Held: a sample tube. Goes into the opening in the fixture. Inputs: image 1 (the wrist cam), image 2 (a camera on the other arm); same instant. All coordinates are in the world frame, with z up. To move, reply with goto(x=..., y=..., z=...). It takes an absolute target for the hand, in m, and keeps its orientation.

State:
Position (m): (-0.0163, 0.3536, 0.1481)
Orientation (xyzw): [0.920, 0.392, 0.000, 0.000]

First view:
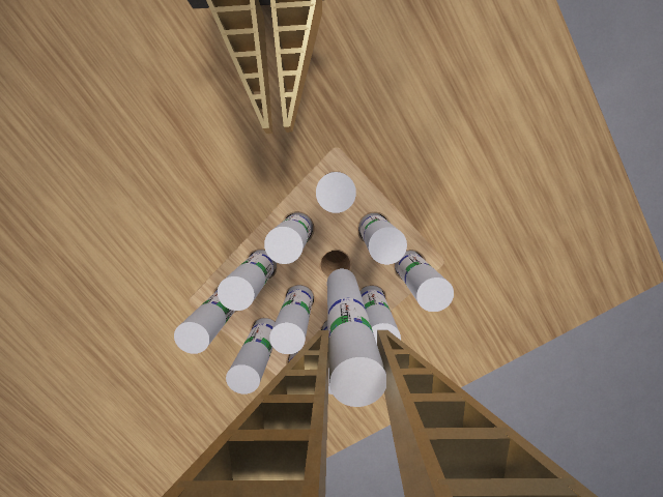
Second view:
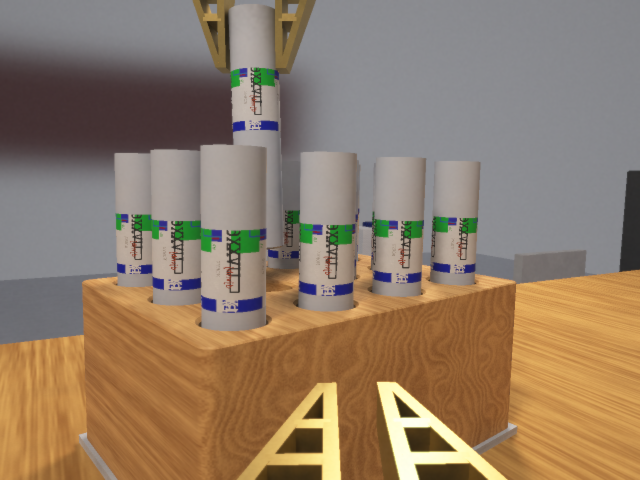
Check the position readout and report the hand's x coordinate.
-0.0163
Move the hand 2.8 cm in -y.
goto(x=-0.0163, y=0.3256, z=0.1481)
